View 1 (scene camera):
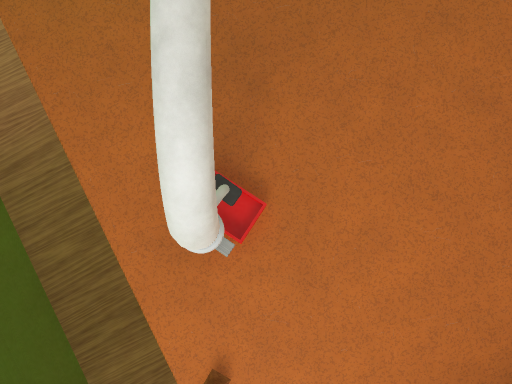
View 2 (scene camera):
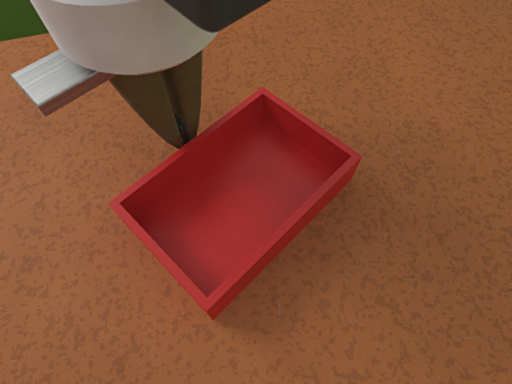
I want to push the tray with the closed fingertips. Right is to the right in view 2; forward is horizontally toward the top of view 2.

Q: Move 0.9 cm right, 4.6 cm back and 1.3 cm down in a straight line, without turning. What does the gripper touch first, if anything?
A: The tray
